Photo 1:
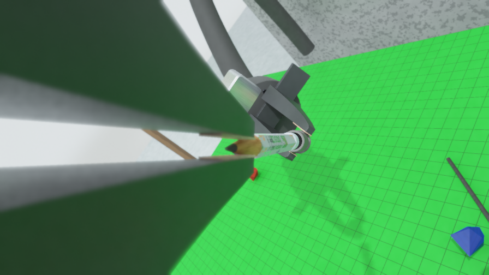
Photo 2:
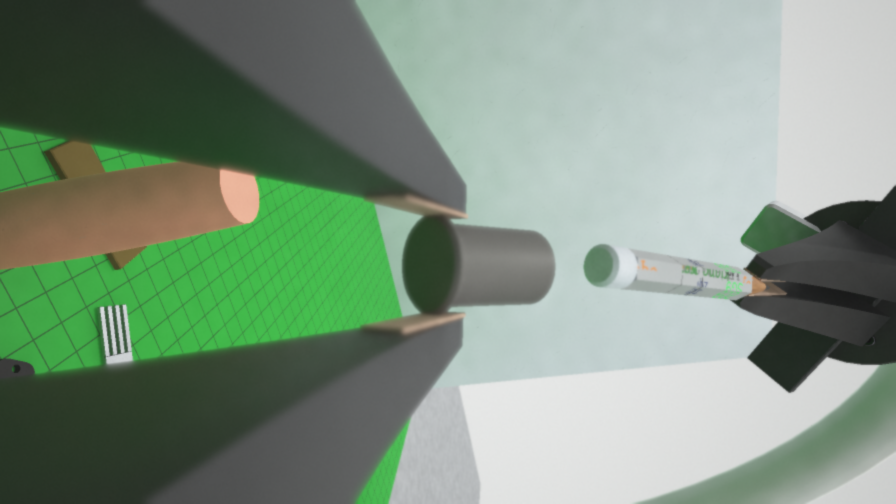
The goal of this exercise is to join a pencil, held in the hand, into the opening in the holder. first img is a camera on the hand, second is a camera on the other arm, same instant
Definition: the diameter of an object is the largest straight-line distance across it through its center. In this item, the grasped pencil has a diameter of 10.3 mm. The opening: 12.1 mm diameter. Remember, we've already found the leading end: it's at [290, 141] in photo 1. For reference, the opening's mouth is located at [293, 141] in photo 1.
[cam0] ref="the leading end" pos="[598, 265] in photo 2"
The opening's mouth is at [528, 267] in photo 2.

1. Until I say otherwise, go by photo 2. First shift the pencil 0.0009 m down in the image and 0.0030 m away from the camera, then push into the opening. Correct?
No. That move goes the wrong way. Swing the pencil's tail end 3.7° up in the image, pivoting on its leading end. Shift the pencil 0.0009 m down in the image and 0.0030 m toward the camera. Then guide it straight in.
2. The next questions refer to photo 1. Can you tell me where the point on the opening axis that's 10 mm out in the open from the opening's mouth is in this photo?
[290, 140]
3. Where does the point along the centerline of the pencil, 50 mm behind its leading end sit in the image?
[264, 144]
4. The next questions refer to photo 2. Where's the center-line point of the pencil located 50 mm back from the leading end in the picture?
[708, 279]
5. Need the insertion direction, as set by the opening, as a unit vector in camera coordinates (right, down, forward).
[-0.81, -0.02, -0.58]
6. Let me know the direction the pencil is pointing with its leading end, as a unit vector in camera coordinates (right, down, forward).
[-0.81, -0.09, -0.58]
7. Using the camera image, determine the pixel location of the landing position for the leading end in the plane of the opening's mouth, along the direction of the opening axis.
[518, 262]
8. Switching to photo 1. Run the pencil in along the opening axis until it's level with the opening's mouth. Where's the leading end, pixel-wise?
[297, 142]
